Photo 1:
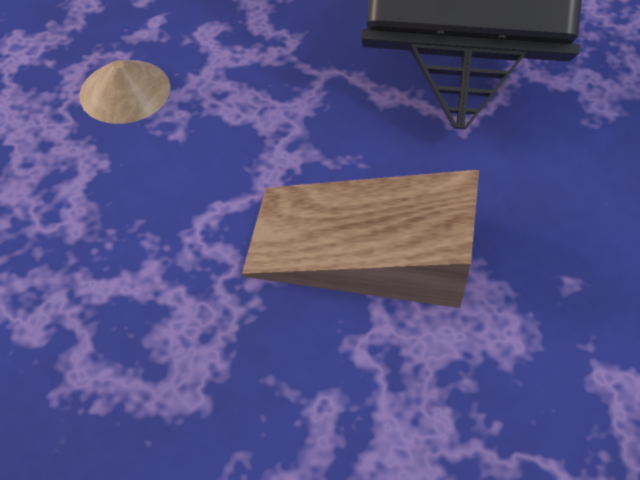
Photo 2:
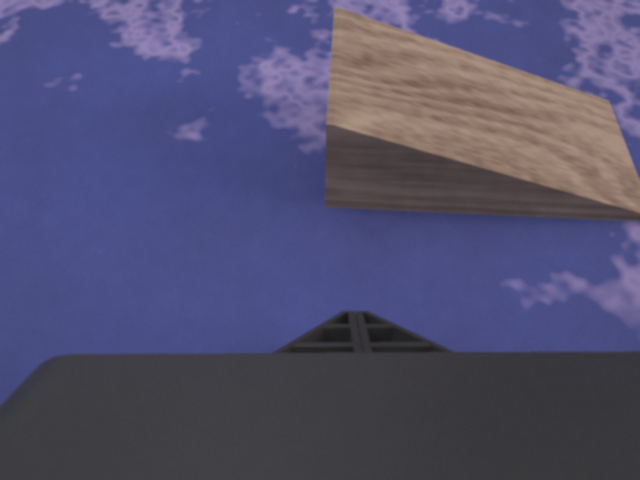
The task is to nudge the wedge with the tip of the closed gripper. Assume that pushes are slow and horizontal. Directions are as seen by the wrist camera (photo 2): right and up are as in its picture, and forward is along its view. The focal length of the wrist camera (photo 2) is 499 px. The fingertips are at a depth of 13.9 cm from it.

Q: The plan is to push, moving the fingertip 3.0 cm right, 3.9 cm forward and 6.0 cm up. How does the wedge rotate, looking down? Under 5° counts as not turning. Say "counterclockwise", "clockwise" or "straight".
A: straight

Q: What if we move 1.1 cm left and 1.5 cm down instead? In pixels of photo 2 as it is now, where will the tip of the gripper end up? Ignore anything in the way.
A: (314, 380)

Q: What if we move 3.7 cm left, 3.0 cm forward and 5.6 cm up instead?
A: (238, 144)
